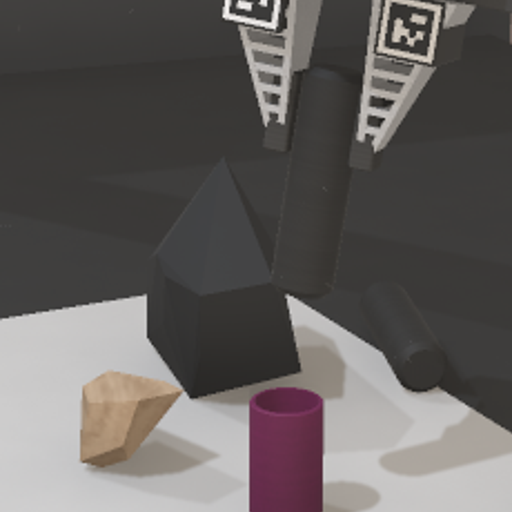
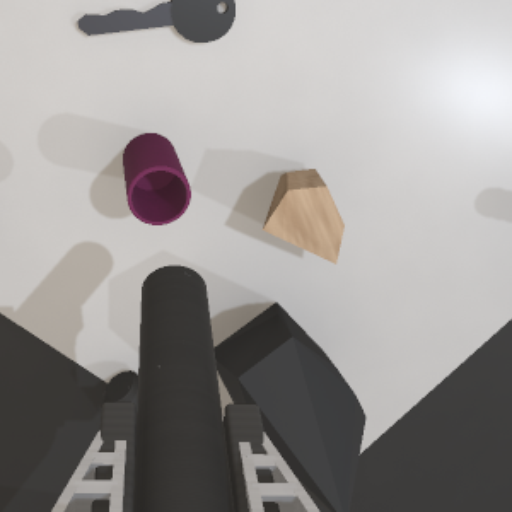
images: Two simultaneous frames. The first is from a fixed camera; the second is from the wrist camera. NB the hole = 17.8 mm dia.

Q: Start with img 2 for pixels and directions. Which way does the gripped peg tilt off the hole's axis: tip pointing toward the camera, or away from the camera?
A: Toward
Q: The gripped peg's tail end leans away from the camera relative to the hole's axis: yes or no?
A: Yes
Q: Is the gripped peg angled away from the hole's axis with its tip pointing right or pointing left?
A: Right
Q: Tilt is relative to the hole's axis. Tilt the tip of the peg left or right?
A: Left
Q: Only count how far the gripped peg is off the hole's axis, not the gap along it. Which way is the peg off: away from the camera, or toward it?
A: away
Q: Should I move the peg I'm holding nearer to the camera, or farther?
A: I should move it nearer.
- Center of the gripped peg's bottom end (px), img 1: (300, 292)
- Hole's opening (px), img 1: (287, 400)
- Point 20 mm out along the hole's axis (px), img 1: (287, 333)
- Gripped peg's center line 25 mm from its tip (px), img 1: (314, 204)
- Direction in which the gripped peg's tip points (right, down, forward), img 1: [-0.19, 0.95, 0.26]
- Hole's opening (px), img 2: (159, 196)
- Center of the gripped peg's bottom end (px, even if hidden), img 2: (173, 285)
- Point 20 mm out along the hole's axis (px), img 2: (167, 227)
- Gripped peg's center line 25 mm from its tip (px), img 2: (177, 365)
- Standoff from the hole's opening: 27.2 mm
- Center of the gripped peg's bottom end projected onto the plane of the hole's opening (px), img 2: (162, 235)
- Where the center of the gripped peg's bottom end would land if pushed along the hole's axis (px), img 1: (299, 382)
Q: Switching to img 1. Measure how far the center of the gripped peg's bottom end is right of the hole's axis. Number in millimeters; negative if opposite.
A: 3.4
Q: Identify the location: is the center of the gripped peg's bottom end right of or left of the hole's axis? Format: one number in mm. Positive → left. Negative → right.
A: -3.4
